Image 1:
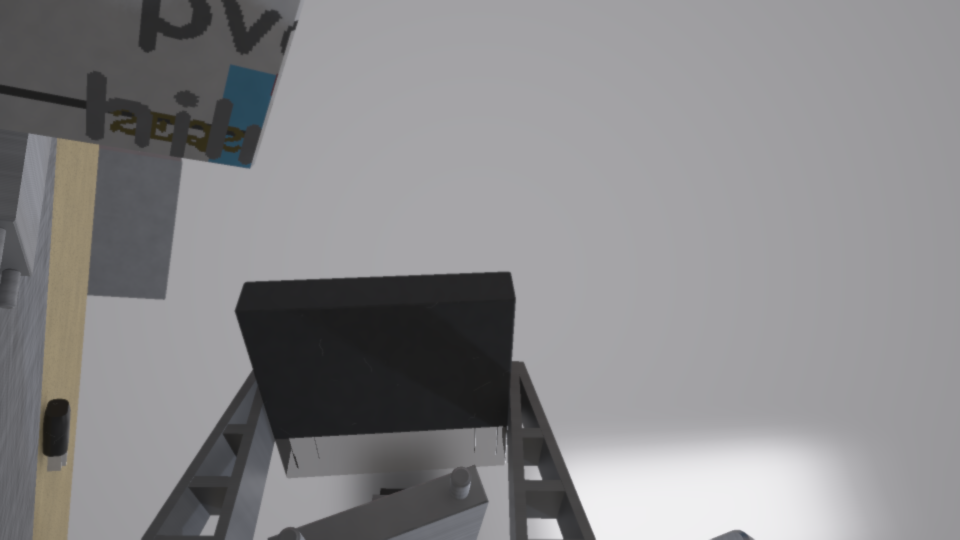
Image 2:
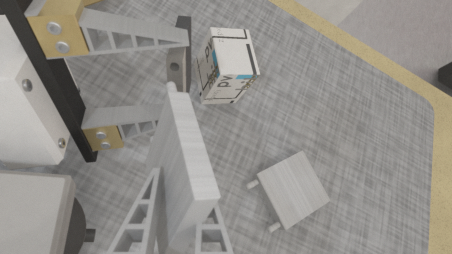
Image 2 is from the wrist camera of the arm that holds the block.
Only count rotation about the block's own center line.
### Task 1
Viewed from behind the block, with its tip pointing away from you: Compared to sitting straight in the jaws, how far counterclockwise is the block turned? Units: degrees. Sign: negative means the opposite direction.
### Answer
-20
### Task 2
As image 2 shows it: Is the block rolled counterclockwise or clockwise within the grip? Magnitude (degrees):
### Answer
20° clockwise
